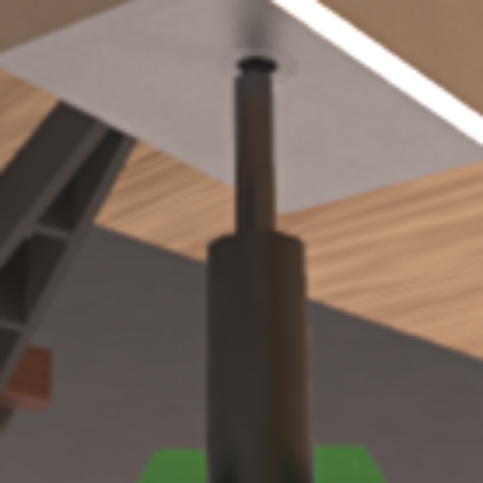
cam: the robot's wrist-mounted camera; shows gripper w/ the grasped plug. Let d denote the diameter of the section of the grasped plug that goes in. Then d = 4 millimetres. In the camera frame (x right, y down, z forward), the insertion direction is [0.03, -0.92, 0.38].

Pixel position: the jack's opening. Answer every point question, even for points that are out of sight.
[257, 66]
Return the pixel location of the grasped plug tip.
[253, 75]
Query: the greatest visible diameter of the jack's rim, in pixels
44 px
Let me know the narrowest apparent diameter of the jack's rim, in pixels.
21 px
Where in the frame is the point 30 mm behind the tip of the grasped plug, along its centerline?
[258, 371]
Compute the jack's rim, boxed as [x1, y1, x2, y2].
[235, 55, 279, 76]
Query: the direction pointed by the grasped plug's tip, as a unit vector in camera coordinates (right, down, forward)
[-0.03, -0.93, 0.37]
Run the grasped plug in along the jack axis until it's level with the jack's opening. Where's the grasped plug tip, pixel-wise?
[253, 61]
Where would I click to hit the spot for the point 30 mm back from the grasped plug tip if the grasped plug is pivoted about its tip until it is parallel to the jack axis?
[240, 370]
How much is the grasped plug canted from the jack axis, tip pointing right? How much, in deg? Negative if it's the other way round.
-3
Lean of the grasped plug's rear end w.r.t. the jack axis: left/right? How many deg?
right, 3°
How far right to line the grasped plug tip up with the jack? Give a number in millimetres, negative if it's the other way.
0.4
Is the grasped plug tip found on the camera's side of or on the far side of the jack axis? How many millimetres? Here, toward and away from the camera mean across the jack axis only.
camera's side, 0.9 mm
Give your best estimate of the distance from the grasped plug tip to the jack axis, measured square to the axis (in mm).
1.0 mm
